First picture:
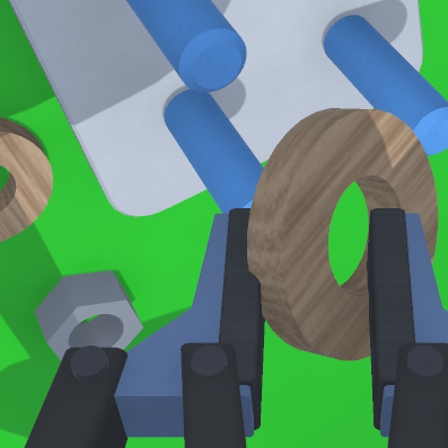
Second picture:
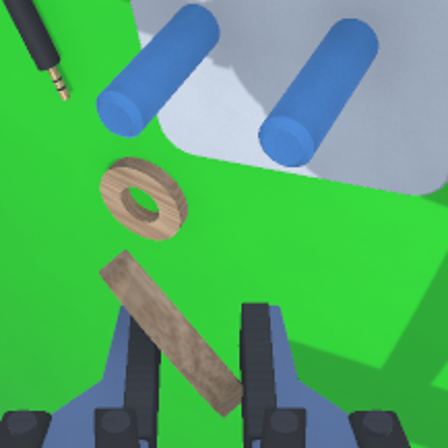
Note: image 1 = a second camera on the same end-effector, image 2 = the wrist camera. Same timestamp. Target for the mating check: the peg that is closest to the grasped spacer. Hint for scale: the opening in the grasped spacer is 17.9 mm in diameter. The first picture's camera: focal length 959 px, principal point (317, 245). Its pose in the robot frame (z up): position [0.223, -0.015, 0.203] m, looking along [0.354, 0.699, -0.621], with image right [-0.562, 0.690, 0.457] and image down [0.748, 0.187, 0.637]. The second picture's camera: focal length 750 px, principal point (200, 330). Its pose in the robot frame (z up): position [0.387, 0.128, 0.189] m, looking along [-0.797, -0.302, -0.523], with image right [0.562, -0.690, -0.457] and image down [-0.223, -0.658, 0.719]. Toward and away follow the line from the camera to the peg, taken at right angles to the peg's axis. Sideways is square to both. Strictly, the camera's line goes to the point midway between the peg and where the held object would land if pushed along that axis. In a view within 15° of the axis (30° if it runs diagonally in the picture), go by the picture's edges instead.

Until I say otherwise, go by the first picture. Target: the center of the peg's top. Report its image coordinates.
(217, 66)
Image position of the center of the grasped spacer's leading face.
(332, 231)
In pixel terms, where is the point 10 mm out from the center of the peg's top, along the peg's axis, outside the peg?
(239, 95)
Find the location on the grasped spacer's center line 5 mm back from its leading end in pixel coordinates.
(358, 235)
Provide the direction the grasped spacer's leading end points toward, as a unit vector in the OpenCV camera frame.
[-0.76, -0.12, 0.64]
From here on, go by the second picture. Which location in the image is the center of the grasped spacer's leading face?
(188, 321)
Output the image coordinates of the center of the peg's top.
(282, 147)
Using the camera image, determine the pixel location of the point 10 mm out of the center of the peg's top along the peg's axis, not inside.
(264, 174)
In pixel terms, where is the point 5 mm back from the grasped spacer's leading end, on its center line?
(168, 338)
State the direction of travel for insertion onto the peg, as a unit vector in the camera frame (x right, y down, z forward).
[0.46, -0.72, 0.52]
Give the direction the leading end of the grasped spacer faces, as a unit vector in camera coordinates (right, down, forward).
[0.76, -0.65, 0.01]
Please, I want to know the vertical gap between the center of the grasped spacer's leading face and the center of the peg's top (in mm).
51 mm
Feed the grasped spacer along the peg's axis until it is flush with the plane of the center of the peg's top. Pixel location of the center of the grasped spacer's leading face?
(292, 162)
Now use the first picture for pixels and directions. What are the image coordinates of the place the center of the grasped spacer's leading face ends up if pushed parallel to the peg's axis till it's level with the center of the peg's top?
(201, 56)
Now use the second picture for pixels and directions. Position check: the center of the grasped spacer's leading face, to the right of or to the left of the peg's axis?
Right
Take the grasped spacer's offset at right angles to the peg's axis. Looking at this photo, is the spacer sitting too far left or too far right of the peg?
It's sitting too far right.
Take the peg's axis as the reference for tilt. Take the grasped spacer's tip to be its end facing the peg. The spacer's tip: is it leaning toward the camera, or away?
toward
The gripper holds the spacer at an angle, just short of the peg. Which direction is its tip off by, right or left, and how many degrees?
Right, 16 degrees
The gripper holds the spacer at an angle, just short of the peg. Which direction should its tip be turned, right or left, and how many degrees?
Left, 16 degrees
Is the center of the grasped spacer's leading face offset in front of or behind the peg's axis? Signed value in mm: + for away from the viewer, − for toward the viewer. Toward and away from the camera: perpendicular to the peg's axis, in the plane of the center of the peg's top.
2
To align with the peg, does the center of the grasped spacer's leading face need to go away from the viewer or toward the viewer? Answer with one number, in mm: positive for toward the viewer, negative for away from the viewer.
2
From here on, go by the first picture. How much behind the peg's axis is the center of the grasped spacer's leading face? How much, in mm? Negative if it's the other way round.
-4
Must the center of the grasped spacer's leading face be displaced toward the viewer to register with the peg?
No
